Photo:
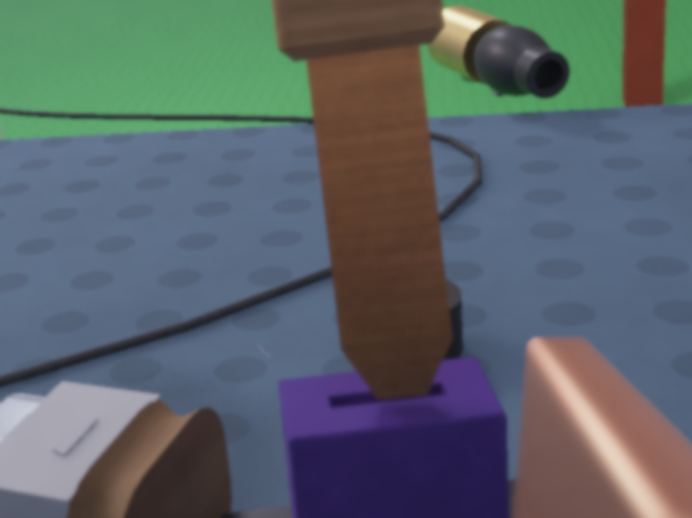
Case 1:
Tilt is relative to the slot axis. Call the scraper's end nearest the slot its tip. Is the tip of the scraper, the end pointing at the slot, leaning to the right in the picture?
Yes
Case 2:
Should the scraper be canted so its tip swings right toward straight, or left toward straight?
Left
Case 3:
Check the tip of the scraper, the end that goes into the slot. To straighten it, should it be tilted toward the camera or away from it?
Away from it
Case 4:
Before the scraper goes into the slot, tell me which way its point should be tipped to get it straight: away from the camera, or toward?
Away
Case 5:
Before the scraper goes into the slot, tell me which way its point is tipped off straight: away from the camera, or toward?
Toward
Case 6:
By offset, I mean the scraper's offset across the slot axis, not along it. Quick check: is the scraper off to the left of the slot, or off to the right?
It's off to the right.
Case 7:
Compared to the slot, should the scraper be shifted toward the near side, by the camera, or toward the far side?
Toward the far side, 2 mm.
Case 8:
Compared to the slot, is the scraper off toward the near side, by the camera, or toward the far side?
Toward the near side, 2 mm.
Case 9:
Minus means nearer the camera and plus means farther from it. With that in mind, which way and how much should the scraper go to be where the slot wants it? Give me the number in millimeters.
+2 mm
